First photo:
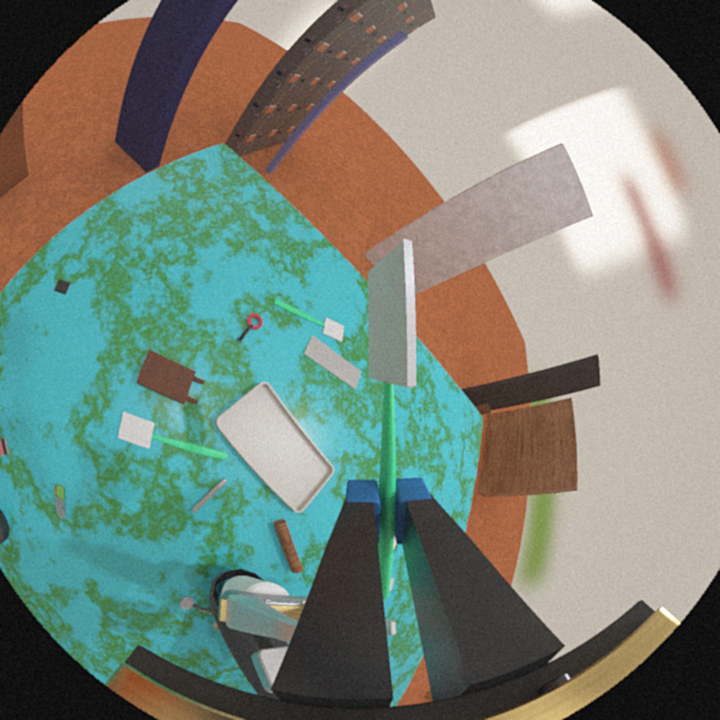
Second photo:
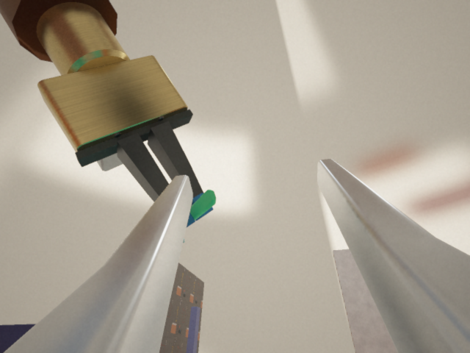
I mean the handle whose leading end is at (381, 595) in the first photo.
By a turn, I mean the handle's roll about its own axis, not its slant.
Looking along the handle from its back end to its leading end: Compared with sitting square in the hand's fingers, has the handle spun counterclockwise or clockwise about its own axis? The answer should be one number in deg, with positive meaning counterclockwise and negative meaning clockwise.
17

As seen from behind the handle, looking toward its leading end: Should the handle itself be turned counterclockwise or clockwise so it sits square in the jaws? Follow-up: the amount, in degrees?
clockwise, 17°

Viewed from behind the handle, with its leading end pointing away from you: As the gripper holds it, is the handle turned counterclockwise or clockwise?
counterclockwise

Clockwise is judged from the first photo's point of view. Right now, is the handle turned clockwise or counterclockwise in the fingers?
counterclockwise
